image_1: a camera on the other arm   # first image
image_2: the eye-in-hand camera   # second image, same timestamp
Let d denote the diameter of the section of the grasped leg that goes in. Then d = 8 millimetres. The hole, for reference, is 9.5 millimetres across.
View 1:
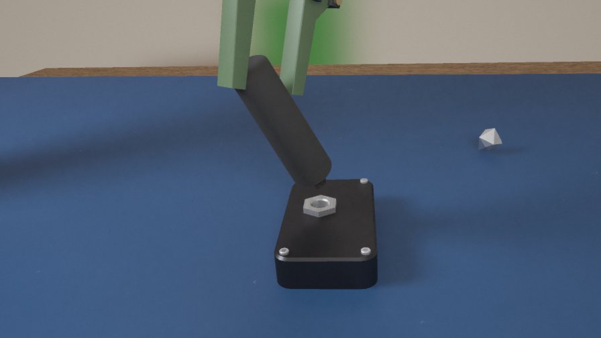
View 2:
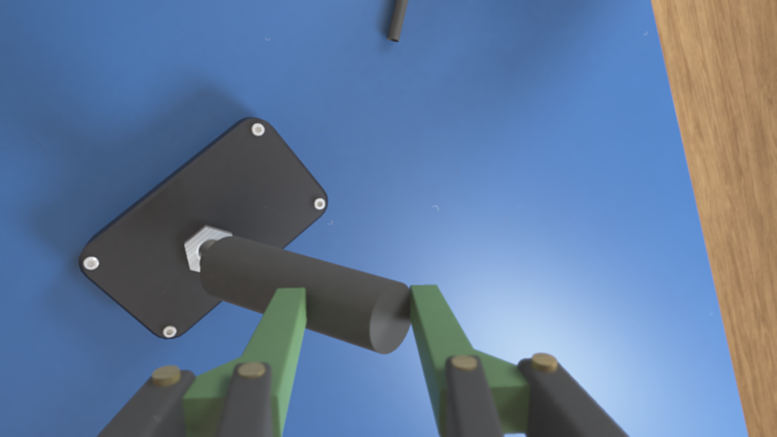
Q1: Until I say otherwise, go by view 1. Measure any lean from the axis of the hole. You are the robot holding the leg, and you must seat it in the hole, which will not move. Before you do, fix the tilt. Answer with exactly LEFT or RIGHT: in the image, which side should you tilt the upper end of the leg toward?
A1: RIGHT

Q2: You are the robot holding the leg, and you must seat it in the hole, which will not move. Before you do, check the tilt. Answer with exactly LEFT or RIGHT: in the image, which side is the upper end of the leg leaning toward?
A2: LEFT

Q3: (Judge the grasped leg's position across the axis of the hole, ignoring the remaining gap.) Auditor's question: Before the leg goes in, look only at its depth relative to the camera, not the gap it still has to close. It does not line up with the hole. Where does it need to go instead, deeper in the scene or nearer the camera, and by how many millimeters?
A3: Nearer the camera, 1.2 mm

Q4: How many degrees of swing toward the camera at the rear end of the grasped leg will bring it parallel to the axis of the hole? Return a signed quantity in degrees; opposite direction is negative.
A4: -24.4

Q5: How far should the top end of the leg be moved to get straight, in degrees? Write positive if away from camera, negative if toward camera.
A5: +24.4°

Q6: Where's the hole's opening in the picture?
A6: (319,203)

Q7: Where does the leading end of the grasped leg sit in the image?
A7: (320,183)

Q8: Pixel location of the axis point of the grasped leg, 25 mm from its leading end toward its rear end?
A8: (302,154)

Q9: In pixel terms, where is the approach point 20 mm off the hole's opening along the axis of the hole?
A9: (317,170)

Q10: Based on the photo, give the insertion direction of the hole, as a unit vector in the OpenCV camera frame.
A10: [0.07, 0.91, 0.40]

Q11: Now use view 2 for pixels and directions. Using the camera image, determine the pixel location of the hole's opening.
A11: (211,252)

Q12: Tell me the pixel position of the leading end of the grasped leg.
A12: (208,261)

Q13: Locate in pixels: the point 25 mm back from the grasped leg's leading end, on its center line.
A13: (251,274)

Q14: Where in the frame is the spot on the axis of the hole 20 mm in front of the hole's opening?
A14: (214,268)

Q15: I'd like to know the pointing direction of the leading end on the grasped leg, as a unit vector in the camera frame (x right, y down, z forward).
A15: [-0.79, -0.12, 0.60]

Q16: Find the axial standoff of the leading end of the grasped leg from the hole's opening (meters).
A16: 0.0116

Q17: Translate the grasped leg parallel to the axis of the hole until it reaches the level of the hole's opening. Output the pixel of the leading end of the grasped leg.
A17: (207,252)

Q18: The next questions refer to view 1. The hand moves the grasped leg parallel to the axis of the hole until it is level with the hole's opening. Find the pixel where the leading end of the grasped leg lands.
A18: (321,202)
